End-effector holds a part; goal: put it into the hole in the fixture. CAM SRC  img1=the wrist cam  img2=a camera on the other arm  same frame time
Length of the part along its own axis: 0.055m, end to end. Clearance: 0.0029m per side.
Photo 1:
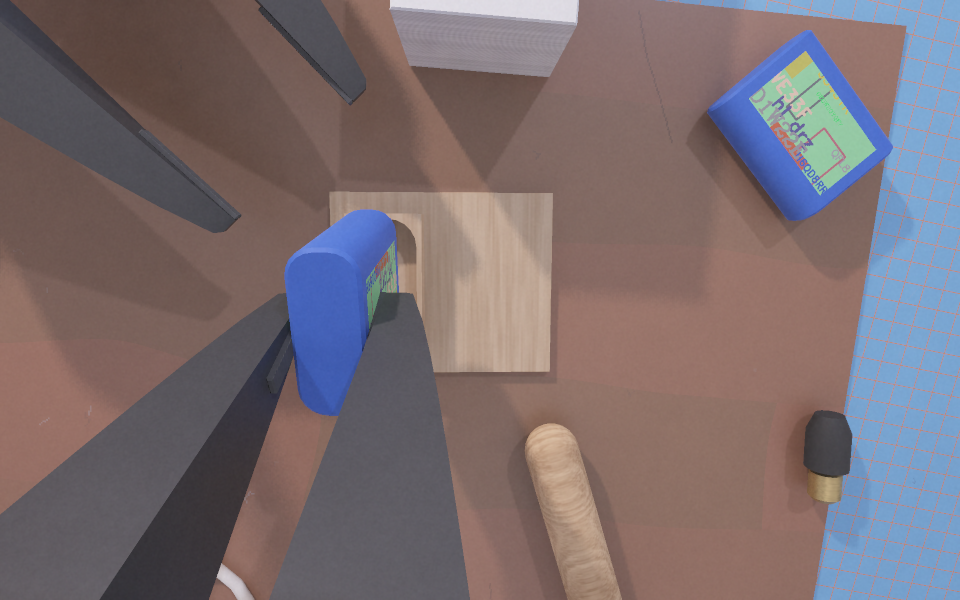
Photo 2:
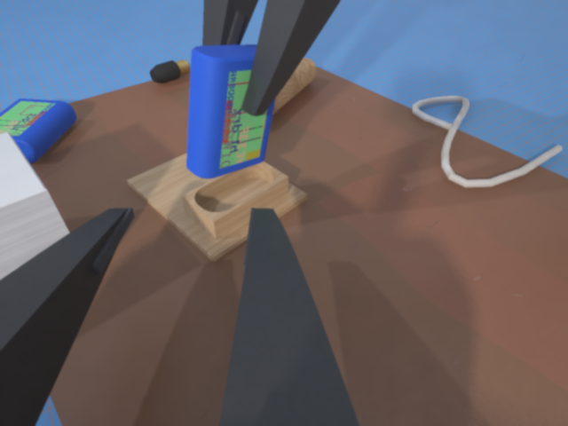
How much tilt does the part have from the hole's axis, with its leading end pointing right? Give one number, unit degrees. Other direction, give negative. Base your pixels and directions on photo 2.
-10
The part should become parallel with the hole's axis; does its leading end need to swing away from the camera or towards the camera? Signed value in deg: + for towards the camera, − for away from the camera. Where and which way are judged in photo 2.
-5
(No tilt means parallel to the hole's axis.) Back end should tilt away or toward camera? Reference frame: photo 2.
toward
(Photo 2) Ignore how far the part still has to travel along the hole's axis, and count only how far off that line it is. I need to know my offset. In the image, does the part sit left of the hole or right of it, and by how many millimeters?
Left of it, 4.0 mm
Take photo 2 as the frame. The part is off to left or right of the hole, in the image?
Left
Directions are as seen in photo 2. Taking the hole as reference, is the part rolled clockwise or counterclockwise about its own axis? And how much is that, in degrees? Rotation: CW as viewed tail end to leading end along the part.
0 degrees
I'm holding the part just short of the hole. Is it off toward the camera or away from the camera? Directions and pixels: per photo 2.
It's off toward the camera.
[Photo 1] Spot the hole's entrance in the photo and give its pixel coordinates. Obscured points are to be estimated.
(384, 287)
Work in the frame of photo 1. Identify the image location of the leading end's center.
(371, 274)
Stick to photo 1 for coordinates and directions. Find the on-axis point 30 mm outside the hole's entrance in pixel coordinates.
(370, 296)
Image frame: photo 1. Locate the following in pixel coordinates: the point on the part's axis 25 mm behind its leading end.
(354, 298)
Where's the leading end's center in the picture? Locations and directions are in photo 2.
(227, 163)
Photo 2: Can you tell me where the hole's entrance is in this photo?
(237, 185)
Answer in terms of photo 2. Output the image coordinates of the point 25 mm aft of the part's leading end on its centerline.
(232, 117)
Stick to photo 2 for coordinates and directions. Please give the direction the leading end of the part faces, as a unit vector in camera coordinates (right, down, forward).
[-0.19, 0.79, 0.58]
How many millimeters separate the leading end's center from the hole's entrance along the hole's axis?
19.0 mm
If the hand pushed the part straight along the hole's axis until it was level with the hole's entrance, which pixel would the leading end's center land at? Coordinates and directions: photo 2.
(230, 191)
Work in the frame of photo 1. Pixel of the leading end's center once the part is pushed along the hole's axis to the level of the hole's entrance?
(380, 270)
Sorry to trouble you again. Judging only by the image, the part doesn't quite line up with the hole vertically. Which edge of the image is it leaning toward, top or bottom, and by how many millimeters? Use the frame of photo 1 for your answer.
Top, 6.0 mm
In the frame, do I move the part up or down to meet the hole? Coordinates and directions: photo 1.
down
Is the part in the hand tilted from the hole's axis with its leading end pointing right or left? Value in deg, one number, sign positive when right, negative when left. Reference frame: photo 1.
2
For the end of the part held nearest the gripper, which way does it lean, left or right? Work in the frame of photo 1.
left
